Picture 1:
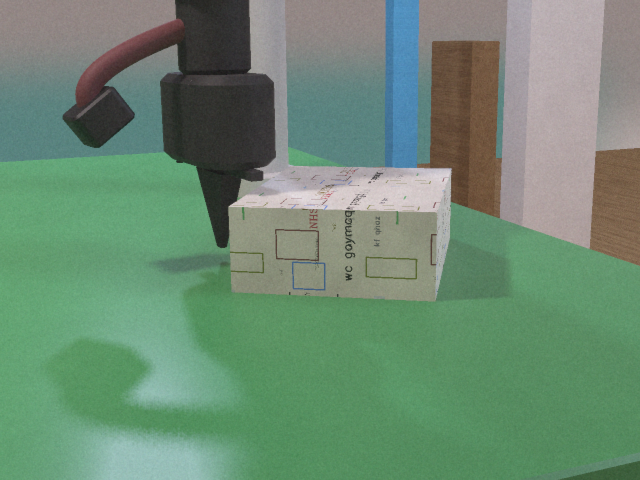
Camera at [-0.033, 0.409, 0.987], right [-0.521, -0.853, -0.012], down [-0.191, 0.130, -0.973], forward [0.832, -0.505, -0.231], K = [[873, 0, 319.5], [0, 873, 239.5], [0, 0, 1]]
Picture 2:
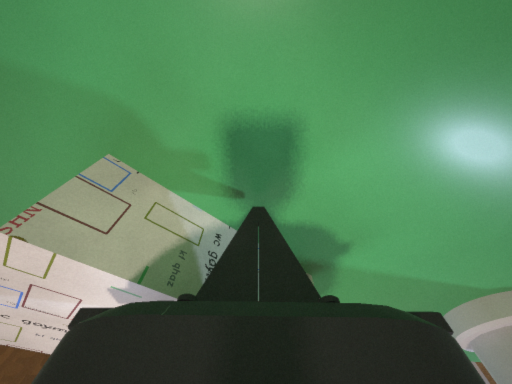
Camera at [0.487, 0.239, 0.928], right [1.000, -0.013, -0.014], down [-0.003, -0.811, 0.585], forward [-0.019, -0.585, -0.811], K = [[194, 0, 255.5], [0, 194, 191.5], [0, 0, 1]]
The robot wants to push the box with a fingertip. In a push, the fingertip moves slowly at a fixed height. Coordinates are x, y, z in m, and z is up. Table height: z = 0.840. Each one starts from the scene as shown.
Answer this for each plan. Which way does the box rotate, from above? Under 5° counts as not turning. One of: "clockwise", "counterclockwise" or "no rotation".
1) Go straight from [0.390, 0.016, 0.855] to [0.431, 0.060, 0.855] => counterclockwise
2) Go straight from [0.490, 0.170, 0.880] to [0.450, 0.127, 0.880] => no rotation
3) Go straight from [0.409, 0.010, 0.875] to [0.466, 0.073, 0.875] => counterclockwise
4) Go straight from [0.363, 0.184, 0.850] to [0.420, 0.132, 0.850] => clockwise
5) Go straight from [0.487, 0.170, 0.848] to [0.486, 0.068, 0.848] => clockwise
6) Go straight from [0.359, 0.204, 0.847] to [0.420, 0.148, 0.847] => clockwise
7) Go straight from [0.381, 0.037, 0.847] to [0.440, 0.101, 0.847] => counterclockwise
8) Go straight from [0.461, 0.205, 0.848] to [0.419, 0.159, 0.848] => counterclockwise
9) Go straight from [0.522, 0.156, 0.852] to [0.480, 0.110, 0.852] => clockwise
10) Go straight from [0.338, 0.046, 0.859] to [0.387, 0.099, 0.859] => clockwise
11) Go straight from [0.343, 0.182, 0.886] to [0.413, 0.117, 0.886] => no rotation
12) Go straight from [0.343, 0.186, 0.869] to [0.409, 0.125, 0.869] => no rotation
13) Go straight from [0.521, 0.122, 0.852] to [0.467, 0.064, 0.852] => clockwise
